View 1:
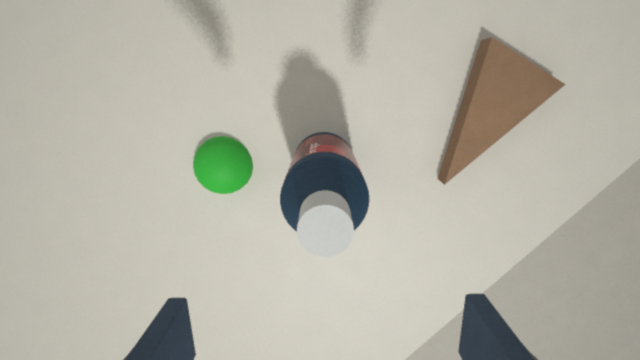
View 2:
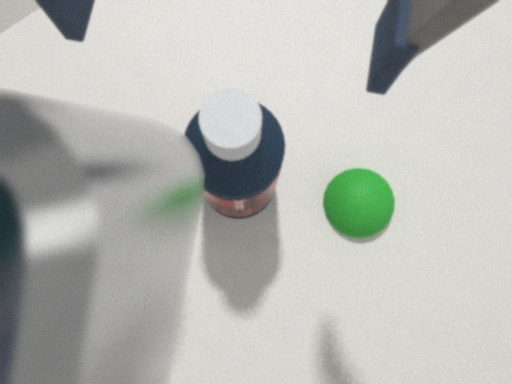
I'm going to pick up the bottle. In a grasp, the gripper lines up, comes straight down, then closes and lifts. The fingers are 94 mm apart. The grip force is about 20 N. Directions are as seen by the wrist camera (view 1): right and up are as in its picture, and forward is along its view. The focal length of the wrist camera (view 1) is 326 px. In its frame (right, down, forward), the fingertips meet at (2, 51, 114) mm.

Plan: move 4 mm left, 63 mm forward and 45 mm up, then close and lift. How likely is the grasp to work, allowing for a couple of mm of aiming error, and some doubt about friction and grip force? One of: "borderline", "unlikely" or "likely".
borderline
